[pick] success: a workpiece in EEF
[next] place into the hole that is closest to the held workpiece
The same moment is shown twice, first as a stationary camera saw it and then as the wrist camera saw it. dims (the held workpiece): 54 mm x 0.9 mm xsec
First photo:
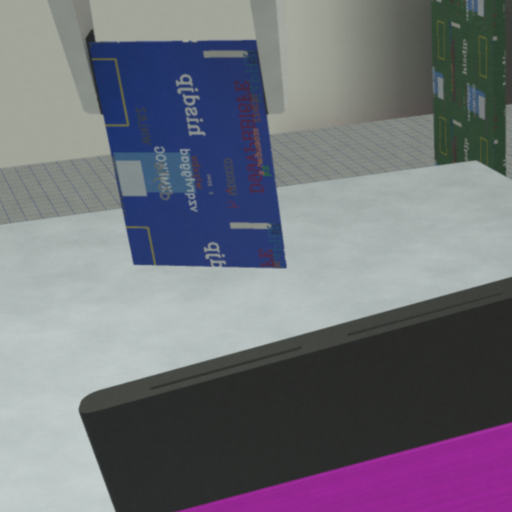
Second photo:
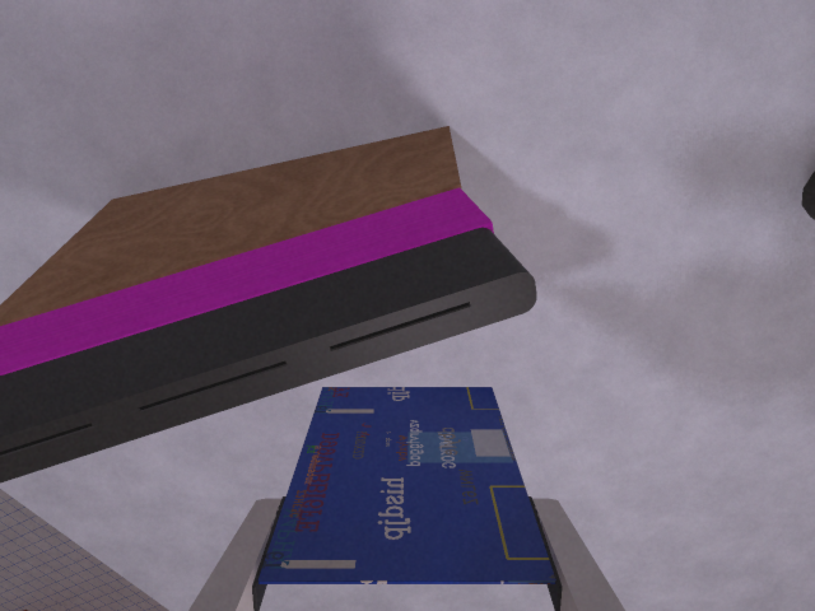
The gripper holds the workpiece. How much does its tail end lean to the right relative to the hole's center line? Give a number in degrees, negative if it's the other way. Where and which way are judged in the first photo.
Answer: 7

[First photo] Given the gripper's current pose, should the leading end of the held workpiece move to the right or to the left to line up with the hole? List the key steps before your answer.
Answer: Tip at (209, 266), hole at (225, 368)
Gap along the axis ≈ 38.3 mm
Pushed straight in, it lands at (242, 366)
Its miss has a component of 16.4 px to the right
Scale that way ≈ 2.87 px/mm
Offset = 16.4 / 2.87 = 5.7 mm
Final answer: left

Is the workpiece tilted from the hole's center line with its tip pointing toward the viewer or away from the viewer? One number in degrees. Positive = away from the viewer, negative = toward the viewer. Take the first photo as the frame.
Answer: 18

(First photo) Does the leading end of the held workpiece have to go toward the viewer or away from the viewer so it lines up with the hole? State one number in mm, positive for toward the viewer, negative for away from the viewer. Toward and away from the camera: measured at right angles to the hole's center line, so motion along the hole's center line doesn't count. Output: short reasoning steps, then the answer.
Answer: The first photo: tip at (209, 266), hole at (225, 368)
The second photo: tip at (407, 388), hole at (400, 326)
Let g be the gap along the axis, d the offset away from the first photo's camera, and s the offset to the right in the first photo
s ≈ 5.7 mm
In the first photo it looks 34.5 mm out along the axis: 0.93 g + 0.37 d = 34.5
In the second photo it looks 18.9 mm out along the axis: 0.56 g + 0.83 d + 0.03 s = 18.9
Solving: g = 38.4 mm, d = -3.4 mm
Final answer: -3.4

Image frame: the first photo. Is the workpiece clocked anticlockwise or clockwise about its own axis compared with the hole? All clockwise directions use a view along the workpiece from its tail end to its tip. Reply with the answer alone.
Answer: clockwise

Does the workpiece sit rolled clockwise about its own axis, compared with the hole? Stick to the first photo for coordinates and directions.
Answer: yes
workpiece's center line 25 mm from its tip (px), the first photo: (199, 205)
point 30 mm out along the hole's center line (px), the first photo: (199, 290)
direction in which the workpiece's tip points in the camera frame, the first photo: [0.11, 0.83, 0.54]
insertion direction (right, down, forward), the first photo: [0.28, 0.92, 0.28]
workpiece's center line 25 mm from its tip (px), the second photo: (407, 424)
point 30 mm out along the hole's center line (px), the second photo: (420, 372)
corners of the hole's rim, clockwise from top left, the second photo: (333, 346), (466, 303), (466, 306), (334, 349)
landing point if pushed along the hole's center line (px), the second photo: (383, 326)

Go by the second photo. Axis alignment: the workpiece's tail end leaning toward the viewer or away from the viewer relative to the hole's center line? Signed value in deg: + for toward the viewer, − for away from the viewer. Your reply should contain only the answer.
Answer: 17

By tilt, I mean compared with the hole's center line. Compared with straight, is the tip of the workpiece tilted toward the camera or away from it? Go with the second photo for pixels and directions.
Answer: The tip is tilted 17° away from the camera.
